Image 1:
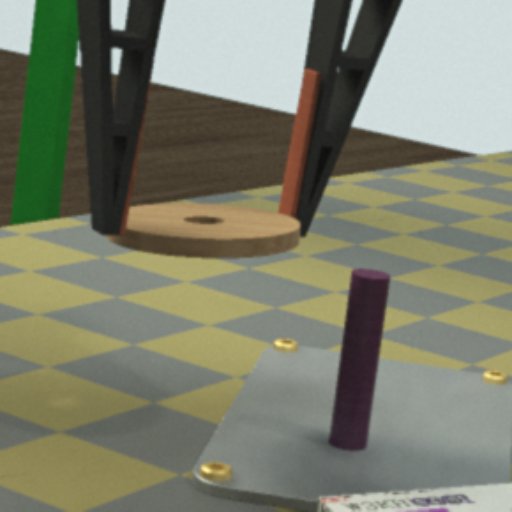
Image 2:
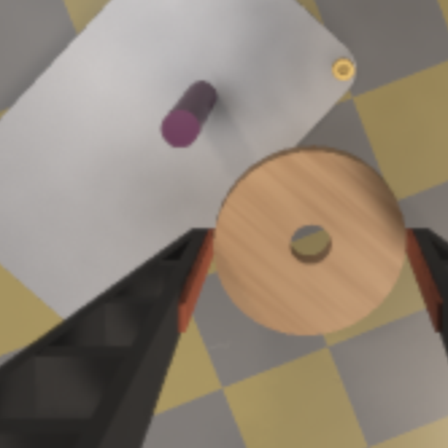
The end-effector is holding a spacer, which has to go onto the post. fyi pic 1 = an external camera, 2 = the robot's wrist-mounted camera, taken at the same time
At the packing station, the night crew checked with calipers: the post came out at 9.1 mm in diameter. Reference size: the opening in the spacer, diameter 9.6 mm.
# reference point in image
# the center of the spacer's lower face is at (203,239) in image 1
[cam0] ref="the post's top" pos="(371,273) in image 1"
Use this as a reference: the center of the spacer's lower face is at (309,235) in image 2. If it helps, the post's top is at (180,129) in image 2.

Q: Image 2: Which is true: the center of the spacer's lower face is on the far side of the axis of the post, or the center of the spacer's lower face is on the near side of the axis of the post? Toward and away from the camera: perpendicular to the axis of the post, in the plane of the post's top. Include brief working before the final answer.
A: Image 2: leading end at (309,235), post at (180,129)
Image 1: leading end at (203,239), post at (371,273)
Let g be the gap along the axis, d the offset away from image 2's camera, and s the offset to the right in image 2
s ≈ 34.6 mm
In image 2 it looks 5.1 mm out along the axis: 0.27 g + 0.89 d - 0.35 s = 5.1
In image 1 it looks 2.7 mm out along the axis: 0.97 g + 0.2 d - 0.11 s = 2.7
Solving: g = 2.9 mm, d = 18.5 mm
Final answer: far side
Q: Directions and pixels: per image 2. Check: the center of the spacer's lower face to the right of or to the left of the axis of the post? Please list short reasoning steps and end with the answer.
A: Leading end at (309,235), post at (180,129)
Gap along the axis ≈ 2.7 mm
Pushed straight on, it lands at (309,231)
Its miss has a component of 146.5 px right
Scale that way ≈ 4.23 px/mm
Offset = 146.5 / 4.23 = 34.6 mm
Final answer: right
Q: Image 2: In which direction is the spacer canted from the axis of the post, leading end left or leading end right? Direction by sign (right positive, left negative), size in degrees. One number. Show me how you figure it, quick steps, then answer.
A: Leading end at (309,235)
10 mm back along its center line: (312,256)
If it were straight, that would be at (310,253)
The difference has a component of 2.6 px right
At about 4.53 px/mm, that's 2.6 / 4.53 = 0.6 mm
Its rear end leans asin(0.6 / 10) = 3° that way, so its leading end points left
Final answer: -3
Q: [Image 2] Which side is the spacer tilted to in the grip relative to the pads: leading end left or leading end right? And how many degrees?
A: Unclear from this view: probably between 21 deg left and 13 deg right. I'd look again from closer, or from another side.
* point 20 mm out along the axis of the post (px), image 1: (382,188)
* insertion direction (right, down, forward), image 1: [-0.14, 0.98, 0.12]
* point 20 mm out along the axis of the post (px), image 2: (165,151)
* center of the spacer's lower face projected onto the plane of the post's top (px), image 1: (201,250)
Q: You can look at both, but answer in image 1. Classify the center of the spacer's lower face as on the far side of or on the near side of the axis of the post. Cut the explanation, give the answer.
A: far side
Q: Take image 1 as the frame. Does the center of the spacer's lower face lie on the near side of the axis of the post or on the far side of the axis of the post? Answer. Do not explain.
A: far side
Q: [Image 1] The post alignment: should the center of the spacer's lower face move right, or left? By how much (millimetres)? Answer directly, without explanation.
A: 39.2 mm right
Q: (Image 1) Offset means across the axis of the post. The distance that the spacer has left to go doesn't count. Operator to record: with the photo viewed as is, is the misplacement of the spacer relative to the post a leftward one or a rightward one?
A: Leftward
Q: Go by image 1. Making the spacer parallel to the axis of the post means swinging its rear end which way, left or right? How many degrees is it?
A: 4 deg right
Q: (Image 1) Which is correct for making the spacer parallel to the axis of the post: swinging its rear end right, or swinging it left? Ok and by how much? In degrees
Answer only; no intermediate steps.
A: 4 deg right
